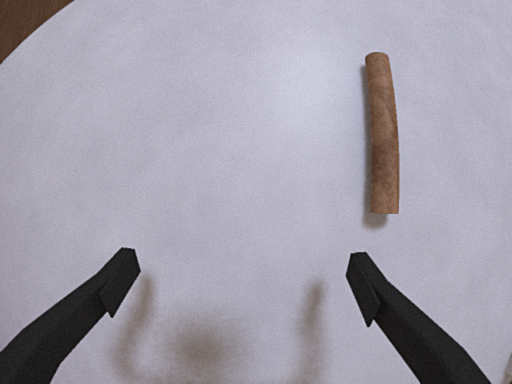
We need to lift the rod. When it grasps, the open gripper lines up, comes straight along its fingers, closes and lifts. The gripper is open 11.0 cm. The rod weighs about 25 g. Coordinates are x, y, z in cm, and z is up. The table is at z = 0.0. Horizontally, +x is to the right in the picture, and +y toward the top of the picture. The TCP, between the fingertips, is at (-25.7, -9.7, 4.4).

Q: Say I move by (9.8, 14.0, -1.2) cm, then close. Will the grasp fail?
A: Yes.

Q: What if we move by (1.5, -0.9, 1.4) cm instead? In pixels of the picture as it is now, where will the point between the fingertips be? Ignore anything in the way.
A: (270, 294)

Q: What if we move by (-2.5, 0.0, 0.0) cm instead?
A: (191, 265)

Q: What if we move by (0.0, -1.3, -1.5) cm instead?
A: (242, 282)

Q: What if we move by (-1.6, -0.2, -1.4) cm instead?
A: (213, 263)
